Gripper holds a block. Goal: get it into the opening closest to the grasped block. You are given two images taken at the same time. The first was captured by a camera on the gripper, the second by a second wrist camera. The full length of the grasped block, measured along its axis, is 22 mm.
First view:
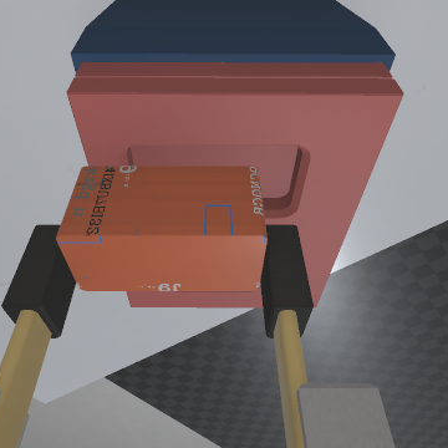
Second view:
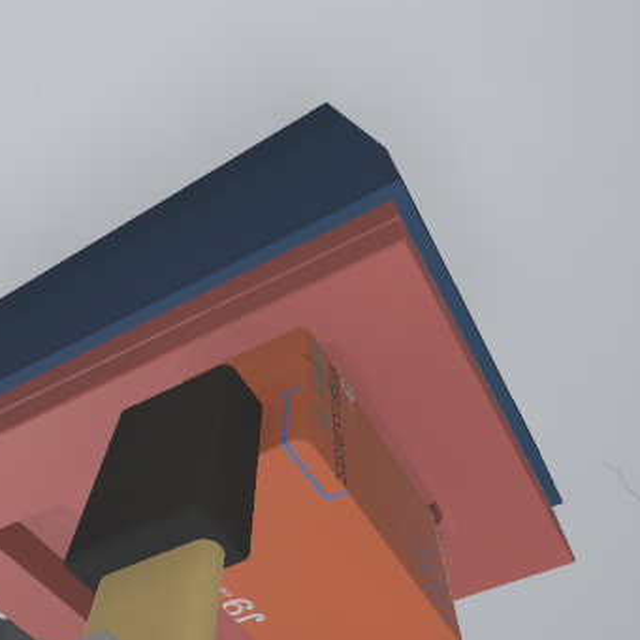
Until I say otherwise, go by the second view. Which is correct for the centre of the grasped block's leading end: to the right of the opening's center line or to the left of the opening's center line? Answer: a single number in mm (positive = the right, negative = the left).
-2.8
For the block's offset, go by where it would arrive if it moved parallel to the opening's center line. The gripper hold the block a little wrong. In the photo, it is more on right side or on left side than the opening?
Left side
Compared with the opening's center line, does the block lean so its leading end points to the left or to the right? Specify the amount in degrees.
0.0°
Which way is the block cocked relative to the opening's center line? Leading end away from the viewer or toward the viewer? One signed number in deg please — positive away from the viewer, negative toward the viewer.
0.0
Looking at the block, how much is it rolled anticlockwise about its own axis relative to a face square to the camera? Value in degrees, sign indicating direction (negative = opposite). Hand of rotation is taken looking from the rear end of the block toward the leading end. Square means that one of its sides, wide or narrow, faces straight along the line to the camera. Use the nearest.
28.5
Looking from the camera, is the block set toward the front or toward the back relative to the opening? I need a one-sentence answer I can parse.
It is set toward the front.
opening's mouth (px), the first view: (214, 184)
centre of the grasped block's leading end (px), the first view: (172, 196)
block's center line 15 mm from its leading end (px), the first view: (167, 242)
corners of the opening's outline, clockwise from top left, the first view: (123, 149), (305, 150), (290, 214), (136, 214)
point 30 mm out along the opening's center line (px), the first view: (214, 275)
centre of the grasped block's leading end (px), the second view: (309, 459)
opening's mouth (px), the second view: (325, 474)
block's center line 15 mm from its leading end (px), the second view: (310, 541)
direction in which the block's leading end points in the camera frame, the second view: [0.00, -0.46, 0.89]
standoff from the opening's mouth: 7.5 mm
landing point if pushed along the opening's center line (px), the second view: (308, 426)
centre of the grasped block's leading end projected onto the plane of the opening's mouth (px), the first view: (174, 177)
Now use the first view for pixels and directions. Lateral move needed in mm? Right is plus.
12.0 mm
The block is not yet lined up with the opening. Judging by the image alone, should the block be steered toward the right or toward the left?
Toward the right
